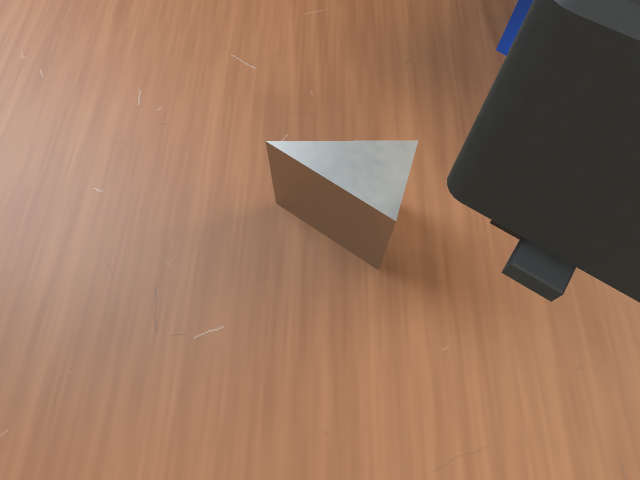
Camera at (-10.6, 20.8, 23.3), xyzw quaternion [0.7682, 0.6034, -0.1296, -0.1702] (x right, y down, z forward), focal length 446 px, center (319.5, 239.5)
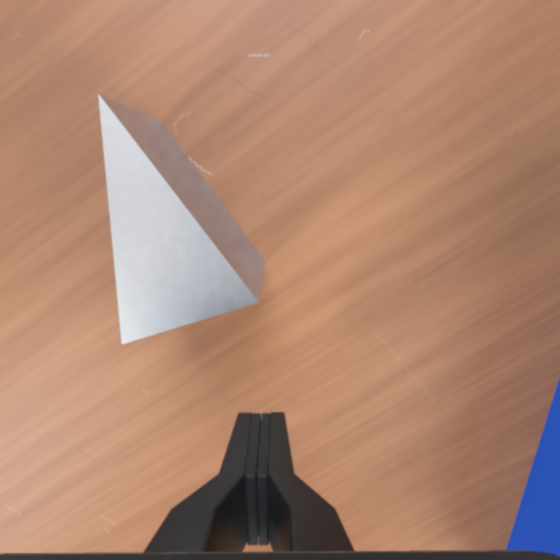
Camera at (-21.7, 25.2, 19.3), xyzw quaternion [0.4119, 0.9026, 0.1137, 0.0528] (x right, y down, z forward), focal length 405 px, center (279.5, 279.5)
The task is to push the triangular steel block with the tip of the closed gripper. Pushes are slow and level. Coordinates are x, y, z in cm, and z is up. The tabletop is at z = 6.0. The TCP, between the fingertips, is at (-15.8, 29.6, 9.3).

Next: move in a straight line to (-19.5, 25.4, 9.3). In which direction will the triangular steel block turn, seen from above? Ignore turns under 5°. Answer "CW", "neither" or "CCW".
CCW

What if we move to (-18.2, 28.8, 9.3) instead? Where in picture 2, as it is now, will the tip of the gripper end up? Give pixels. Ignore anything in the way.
(296, 370)

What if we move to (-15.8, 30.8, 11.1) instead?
(295, 516)

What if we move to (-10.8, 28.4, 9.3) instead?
(124, 530)

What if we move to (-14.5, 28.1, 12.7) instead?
(155, 552)

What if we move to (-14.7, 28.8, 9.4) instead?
(215, 452)
